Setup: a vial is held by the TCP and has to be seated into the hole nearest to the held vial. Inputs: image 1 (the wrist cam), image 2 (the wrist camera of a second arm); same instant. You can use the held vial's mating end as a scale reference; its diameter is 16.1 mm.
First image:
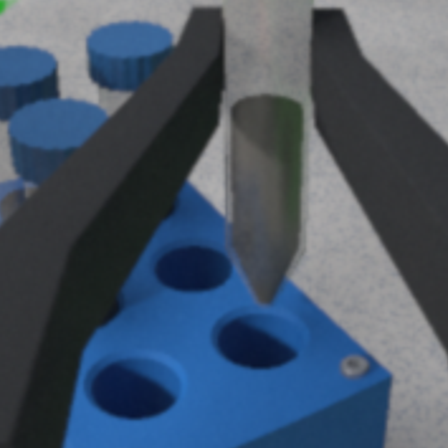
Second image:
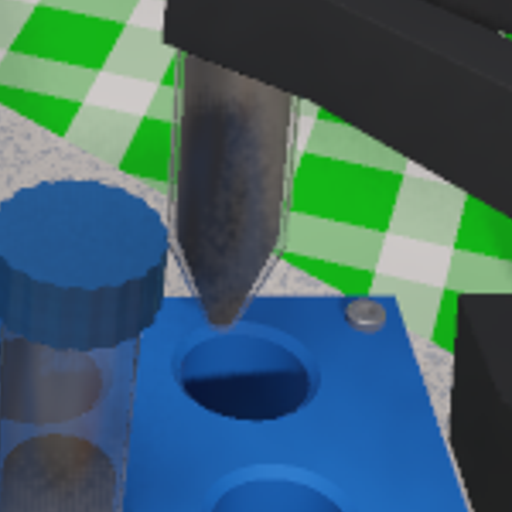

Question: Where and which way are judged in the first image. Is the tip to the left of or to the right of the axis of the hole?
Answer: right
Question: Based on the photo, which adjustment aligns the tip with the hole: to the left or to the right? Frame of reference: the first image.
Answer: left
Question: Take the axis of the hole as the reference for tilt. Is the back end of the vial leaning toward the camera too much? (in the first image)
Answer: No
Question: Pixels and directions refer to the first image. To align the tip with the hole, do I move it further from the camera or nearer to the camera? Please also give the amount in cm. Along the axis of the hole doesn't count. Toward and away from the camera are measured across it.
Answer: nearer, 0.5 cm
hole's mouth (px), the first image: (260, 336)
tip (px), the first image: (265, 302)
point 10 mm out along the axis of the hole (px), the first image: (260, 299)
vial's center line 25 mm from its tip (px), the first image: (266, 201)
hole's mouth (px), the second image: (245, 369)
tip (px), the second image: (220, 323)
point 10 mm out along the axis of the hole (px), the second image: (254, 312)
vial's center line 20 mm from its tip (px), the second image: (229, 202)
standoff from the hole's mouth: 0.5 cm
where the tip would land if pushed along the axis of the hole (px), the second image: (216, 353)
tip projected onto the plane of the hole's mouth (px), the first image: (265, 320)
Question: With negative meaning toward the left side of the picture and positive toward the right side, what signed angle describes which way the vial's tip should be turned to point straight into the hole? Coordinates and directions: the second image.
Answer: -3°
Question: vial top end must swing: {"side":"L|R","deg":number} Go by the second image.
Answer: {"side":"R","deg":3}
